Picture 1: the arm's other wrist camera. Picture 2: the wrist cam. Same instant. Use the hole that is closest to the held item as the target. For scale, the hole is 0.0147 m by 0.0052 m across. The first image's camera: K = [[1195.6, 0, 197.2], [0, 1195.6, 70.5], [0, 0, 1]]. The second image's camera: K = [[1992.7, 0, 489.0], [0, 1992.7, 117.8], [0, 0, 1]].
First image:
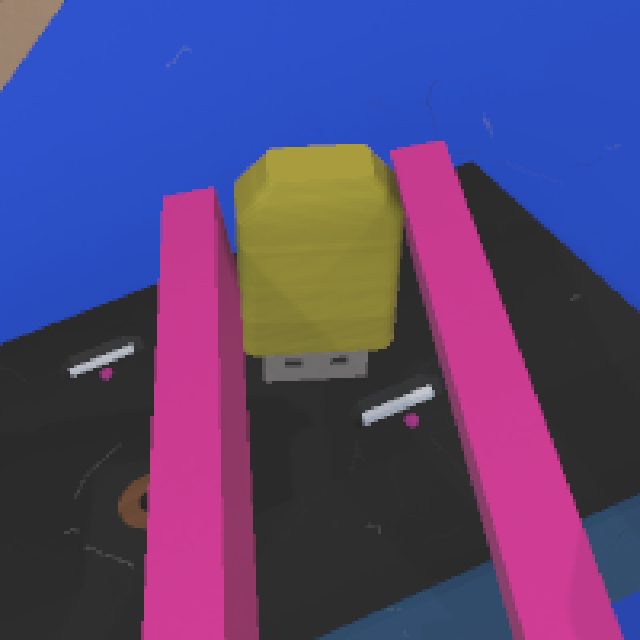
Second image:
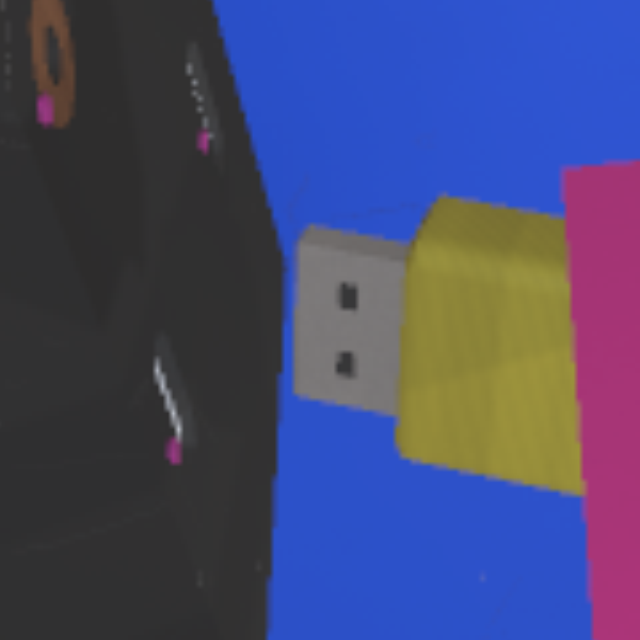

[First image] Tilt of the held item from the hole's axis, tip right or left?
left
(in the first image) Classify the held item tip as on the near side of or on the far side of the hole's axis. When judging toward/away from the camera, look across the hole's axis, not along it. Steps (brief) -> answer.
The first image: tip at x=313, y=366, hole at x=396, y=398
The second image: tip at x=302, y=304, hole at x=176, y=397
Let g be the gap along the axis, d the offset away from the first image's camera, and s the offset to the right in the first image
s ≈ -10.4 mm
In the first image it looks 6.2 mm out along the axis: 0.73 g + 0.69 d + 0.03 s = 6.2
In the second image it looks 10.1 mm out along the axis: 0.98 g + 0.18 d + 0.13 s = 10.1
Solving: g = 12.4 mm, d = -3.6 mm
Final answer: near side
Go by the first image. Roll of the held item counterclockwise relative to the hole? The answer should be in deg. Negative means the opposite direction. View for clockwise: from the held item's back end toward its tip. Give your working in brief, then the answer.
Across its tip, its midline runs from x=263, y=369 to x=363, y=363
Matched to the hole, that would run from x=267, y=381 to x=359, y=351
So it's rolled about 17° clockwise
Final answer: -17
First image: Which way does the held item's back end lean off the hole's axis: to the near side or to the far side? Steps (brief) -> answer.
If it were straight, the held item would be seen about 49° from end-on
It's seen about 35° from end-on
Its back end leans 49 - 35 = 14° to the near side, so its tip points to the far side
Final answer: near side
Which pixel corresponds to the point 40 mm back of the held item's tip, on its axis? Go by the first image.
x=319, y=166
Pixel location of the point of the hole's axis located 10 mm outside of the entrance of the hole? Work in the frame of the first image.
x=384, y=346
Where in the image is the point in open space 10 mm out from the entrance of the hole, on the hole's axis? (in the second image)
x=297, y=385
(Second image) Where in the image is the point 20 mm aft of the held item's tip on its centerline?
x=556, y=354
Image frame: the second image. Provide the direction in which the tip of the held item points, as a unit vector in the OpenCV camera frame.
[-0.97, -0.17, 0.18]
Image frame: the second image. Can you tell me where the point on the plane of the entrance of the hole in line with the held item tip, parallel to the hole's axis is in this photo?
x=144, y=320
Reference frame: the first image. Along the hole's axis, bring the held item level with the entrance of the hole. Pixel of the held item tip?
x=330, y=431
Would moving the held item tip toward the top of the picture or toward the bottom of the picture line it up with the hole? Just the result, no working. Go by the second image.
down
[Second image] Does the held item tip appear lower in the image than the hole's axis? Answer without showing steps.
no
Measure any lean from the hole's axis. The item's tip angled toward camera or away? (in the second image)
away
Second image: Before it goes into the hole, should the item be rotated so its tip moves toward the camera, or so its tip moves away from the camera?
It should be rotated so its tip moves toward the camera.
